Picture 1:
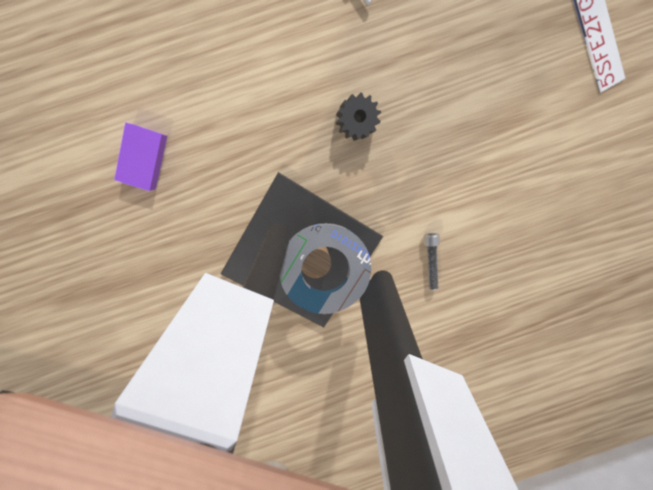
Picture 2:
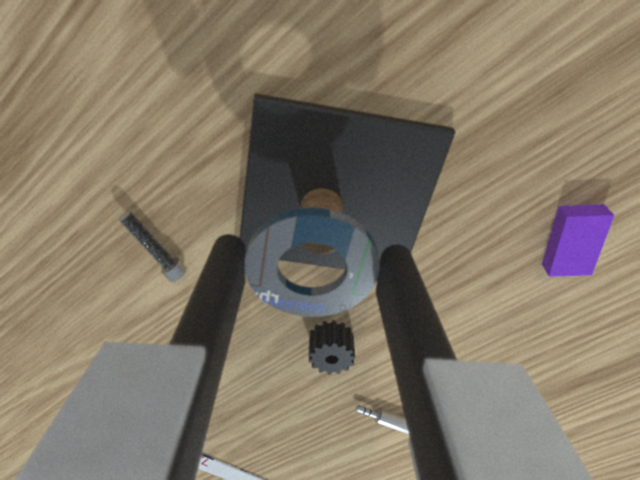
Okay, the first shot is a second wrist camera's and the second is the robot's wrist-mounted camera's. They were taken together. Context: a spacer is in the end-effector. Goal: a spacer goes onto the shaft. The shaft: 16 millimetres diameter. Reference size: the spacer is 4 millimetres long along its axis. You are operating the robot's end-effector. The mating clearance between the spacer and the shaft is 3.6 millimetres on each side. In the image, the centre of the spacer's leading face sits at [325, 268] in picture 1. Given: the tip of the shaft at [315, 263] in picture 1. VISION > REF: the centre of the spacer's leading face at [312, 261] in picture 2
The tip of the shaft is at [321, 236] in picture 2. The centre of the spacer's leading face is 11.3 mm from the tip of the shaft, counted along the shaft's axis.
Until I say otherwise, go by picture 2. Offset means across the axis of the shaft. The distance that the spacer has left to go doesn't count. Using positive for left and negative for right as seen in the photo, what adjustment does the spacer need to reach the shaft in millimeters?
-3.2 mm

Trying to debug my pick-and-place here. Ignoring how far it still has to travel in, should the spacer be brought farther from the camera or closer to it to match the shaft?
Closer

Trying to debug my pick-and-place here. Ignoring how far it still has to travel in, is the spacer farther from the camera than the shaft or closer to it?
Farther
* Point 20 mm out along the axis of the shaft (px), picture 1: [318, 276]
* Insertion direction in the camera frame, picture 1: [-0.09, -0.25, 0.97]
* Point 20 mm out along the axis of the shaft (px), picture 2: [322, 272]
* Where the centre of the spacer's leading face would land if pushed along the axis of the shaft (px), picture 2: [312, 241]
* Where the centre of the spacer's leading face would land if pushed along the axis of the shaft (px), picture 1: [323, 261]
